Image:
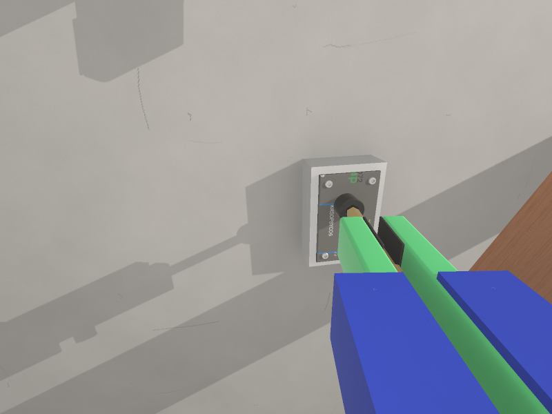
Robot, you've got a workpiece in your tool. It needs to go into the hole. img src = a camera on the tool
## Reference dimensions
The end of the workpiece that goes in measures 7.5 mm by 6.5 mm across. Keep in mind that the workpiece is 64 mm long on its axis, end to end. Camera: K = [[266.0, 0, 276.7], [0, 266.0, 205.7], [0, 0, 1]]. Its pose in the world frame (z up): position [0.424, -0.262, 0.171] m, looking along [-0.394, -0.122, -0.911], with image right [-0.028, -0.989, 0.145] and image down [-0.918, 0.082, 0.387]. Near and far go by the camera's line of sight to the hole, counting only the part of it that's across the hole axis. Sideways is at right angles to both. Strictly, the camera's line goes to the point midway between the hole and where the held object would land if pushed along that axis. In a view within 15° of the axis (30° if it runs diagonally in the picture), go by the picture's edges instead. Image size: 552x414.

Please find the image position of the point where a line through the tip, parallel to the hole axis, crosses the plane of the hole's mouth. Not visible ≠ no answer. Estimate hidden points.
(352, 212)
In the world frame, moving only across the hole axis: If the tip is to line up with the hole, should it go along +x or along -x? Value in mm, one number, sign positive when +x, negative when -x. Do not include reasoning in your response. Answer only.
0.2
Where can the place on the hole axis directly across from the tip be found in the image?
(352, 212)
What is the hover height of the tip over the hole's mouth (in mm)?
0.6
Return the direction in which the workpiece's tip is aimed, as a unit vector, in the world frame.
[-0.01, -0.16, -0.99]
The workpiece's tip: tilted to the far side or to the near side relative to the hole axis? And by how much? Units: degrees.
Hard to tell from this view: probably between 13° to the near side and 18° to the far side. A closer look or another angle would help.
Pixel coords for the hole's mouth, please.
(352, 211)
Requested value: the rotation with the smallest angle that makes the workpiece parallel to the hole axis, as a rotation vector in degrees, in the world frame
[9, 0, 0]
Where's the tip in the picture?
(352, 212)
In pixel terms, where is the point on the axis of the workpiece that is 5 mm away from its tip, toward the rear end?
(354, 216)
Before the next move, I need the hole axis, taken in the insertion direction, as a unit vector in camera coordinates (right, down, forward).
[-0.14, -0.39, 0.91]
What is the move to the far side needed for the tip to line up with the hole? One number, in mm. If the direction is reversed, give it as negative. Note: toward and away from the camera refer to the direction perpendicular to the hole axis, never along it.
-0.2
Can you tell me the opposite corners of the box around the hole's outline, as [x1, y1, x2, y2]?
[346, 205, 358, 217]
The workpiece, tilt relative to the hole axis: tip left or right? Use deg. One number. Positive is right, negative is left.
6
